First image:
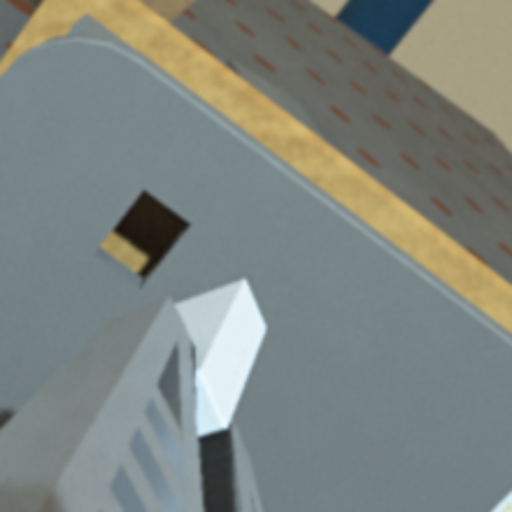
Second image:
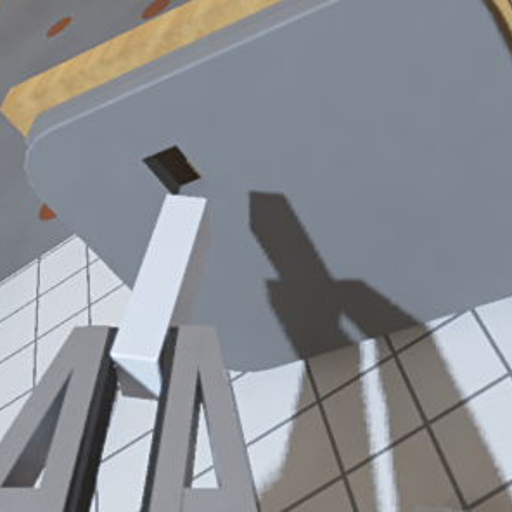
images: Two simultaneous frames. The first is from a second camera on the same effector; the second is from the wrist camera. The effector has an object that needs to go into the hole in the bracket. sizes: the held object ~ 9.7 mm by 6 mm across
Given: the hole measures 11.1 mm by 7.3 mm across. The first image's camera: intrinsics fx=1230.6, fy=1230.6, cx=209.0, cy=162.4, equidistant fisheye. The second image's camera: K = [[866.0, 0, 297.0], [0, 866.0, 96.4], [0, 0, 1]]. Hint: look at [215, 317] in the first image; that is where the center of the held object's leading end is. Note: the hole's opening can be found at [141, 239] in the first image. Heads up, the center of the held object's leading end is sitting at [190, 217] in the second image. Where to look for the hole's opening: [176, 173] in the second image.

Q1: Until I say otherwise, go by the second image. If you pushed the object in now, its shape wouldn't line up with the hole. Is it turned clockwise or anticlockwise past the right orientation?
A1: It's turned clockwise past it.

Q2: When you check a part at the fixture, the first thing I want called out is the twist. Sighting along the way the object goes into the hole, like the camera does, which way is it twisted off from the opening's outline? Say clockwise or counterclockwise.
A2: clockwise

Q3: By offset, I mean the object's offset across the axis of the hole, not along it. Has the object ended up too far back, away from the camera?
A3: No

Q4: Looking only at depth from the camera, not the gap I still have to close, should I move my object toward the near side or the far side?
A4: Toward the far side.

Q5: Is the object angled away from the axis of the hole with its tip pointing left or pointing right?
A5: right

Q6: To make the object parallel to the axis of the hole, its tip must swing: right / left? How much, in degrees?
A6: left, 4°

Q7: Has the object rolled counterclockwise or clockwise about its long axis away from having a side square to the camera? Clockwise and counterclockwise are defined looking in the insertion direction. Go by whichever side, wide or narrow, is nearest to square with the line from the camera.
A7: counterclockwise

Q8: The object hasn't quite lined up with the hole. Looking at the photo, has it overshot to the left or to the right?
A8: It has overshot to the right.

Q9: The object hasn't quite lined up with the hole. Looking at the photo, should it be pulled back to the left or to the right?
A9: It should be pulled back to the left.

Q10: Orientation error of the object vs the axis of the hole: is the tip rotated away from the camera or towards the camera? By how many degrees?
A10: towards, 4°

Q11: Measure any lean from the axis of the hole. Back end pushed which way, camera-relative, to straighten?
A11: Toward the camera.
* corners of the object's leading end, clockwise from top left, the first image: [164, 307], [245, 278], [266, 327], [186, 355]
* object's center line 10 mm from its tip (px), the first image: [199, 348]
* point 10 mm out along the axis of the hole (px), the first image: [129, 267]
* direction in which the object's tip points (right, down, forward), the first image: [0.17, -0.20, 0.96]
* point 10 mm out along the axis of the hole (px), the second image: [166, 214]
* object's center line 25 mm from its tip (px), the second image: [144, 362]
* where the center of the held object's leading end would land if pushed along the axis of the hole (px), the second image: [207, 134]
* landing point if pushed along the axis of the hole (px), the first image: [229, 256]
